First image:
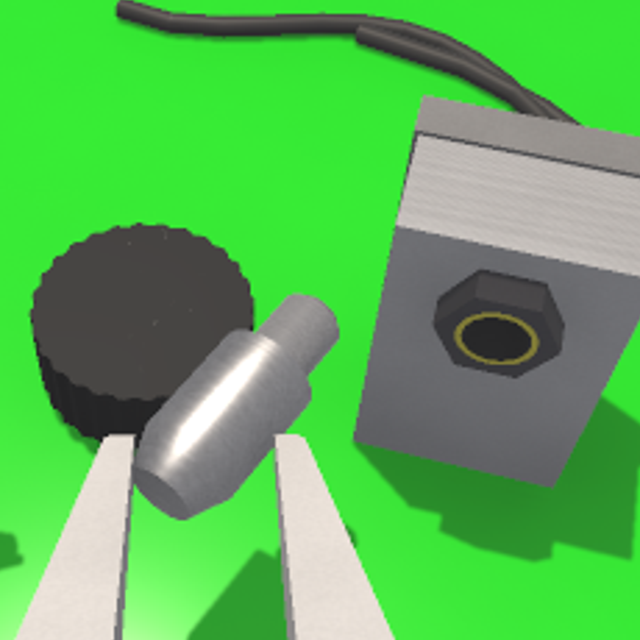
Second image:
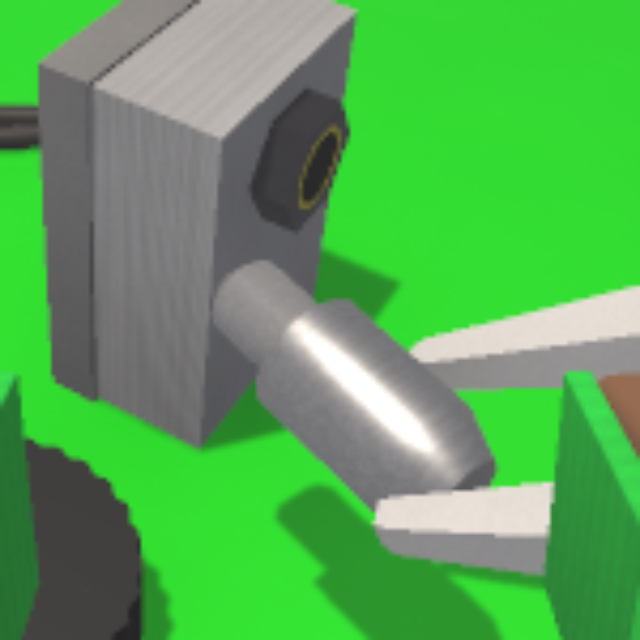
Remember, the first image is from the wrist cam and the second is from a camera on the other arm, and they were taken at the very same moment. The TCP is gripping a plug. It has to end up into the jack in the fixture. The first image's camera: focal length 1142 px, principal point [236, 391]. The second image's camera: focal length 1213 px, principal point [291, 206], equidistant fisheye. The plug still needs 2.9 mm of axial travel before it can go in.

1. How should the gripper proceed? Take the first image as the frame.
Swing the plug's rear end 21.2 degrees right, pivoting on its tip. Move the plug 29.0 mm right. Then guide it straight in.
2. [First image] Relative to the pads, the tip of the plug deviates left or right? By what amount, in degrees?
37.1 degrees right
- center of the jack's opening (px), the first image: [496, 339]
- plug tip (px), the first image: [317, 313]
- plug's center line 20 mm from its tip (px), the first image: [245, 396]
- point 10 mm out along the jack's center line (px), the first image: [487, 389]
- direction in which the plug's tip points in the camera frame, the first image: [0.59, -0.67, 0.45]
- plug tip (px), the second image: [237, 287]
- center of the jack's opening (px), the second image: [319, 168]
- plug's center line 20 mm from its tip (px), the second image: [339, 383]
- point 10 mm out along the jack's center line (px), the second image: [380, 193]
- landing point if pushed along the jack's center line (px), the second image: [218, 278]
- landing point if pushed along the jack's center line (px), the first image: [321, 299]
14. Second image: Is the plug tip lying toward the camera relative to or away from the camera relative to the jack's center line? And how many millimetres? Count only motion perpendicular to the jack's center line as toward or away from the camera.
21.3 mm toward
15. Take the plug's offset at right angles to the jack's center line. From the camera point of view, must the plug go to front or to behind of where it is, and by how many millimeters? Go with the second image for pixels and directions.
To behind, 21.3 mm
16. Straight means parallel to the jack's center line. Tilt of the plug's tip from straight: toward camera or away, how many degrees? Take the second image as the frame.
Away, 15.1°
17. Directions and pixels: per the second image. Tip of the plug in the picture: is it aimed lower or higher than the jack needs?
higher
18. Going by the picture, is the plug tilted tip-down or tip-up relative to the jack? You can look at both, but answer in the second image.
tip-up
